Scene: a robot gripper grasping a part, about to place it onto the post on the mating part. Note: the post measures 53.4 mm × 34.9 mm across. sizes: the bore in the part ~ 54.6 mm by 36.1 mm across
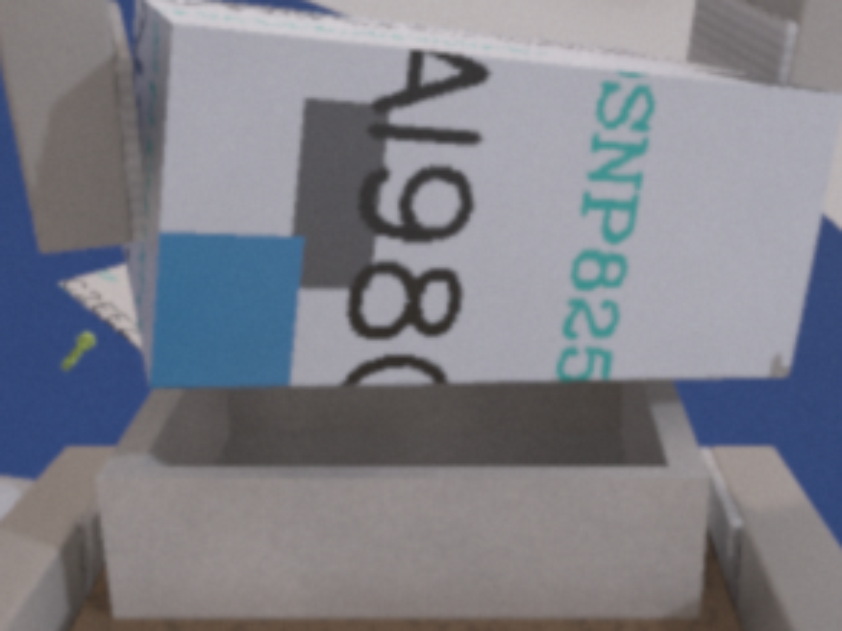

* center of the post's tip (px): (415, 387)
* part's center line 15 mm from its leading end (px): (451, 164)
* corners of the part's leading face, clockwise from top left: (121, 246), (597, 260), (787, 378), (149, 390)
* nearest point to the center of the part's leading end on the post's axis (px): (413, 316)
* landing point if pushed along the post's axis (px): (434, 378)
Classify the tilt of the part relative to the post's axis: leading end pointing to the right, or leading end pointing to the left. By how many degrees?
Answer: 8° left
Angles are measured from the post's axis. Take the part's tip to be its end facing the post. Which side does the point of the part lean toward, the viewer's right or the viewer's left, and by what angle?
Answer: The viewer's left, 8°
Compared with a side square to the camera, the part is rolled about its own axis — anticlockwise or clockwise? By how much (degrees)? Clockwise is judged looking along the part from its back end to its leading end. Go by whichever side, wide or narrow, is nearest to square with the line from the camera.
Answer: 21° anticlockwise
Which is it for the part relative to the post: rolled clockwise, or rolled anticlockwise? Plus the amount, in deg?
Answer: 21° anticlockwise
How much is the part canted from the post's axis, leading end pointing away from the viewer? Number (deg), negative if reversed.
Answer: -5
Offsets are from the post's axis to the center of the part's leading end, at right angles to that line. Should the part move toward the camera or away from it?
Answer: toward
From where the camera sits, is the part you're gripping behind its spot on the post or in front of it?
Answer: Behind
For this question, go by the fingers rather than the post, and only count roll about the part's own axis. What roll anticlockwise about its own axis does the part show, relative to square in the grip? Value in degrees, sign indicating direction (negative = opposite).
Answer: 0
